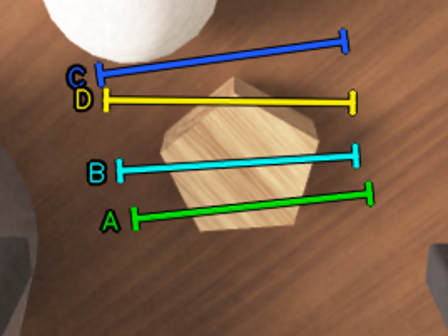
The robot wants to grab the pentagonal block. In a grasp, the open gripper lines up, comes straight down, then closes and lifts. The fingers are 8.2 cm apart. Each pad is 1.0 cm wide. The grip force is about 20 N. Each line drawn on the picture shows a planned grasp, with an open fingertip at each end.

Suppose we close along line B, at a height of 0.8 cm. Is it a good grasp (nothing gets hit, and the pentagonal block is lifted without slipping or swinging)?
Yes.
